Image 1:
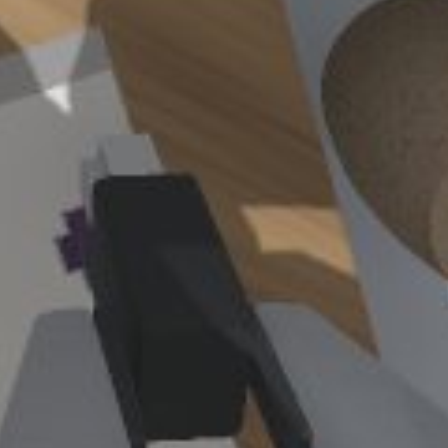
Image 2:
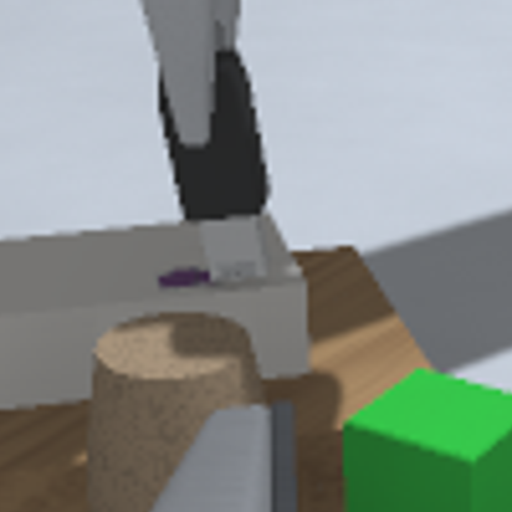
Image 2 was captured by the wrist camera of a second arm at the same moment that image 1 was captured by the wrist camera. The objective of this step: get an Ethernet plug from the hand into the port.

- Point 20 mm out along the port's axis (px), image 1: [112, 311]
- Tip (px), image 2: [241, 271]
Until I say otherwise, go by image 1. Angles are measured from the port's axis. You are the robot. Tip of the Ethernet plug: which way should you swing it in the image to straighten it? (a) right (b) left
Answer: a
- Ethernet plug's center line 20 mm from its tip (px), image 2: [223, 184]
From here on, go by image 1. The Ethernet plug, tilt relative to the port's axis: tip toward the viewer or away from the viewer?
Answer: Toward
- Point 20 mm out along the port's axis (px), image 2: [182, 189]
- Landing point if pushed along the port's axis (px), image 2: [241, 284]
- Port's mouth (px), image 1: [101, 243]
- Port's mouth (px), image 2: [188, 279]
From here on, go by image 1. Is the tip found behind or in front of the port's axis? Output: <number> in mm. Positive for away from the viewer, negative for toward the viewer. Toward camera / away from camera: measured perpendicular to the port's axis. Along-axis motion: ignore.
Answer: -11
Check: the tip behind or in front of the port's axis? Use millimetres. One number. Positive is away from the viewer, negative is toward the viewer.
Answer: -11
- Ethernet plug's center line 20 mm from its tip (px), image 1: [148, 252]
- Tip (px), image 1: [121, 172]
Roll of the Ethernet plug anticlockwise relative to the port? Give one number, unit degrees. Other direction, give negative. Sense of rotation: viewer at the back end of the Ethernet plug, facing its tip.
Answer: -18.4
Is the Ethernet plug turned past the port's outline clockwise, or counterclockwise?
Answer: clockwise
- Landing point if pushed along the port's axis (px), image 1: [119, 163]
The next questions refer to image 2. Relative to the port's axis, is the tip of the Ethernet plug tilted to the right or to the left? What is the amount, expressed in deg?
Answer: 7.9 deg right
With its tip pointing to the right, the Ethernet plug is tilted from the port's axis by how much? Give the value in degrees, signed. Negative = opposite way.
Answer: 7.9
